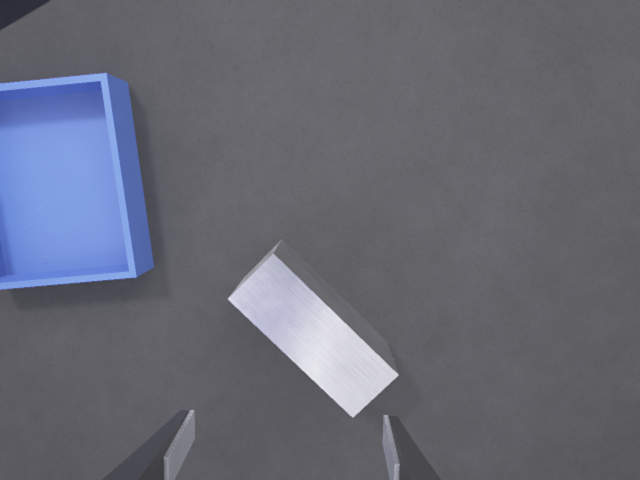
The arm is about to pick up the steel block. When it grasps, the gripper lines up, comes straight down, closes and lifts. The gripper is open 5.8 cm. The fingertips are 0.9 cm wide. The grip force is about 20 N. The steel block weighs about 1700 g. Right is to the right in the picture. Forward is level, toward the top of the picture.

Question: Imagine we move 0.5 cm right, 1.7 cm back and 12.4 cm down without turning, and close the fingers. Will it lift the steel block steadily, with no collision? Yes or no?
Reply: No
